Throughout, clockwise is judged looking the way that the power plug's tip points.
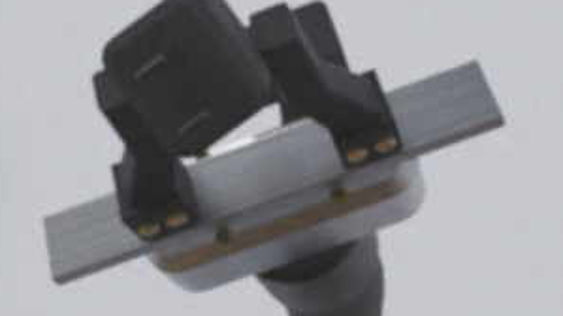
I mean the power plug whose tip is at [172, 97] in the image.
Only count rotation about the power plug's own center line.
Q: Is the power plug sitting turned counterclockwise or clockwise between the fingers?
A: clockwise
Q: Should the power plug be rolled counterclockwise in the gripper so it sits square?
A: yes
